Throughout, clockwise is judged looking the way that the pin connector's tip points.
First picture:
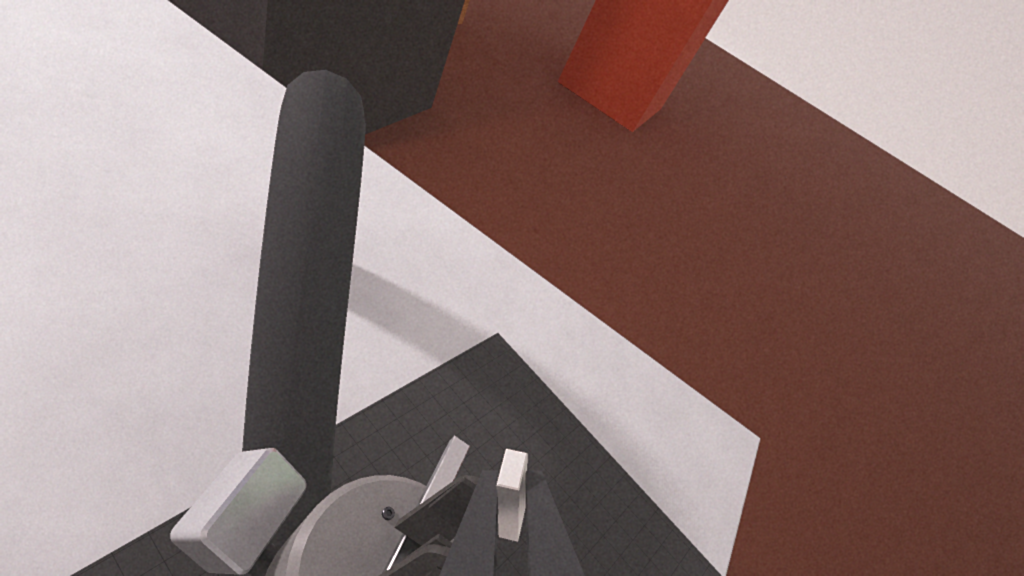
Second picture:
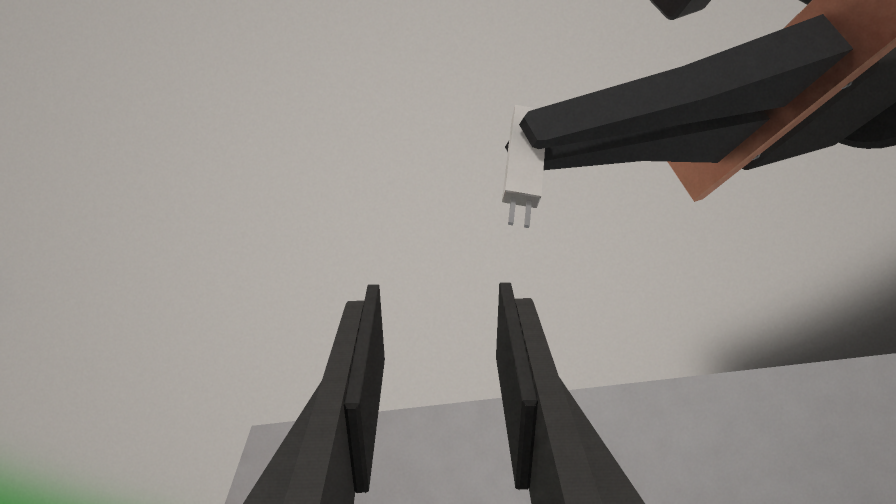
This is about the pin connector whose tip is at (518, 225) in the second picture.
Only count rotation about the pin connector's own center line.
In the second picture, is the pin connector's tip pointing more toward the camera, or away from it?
toward
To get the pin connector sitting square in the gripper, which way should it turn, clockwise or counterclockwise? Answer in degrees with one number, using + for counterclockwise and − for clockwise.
13
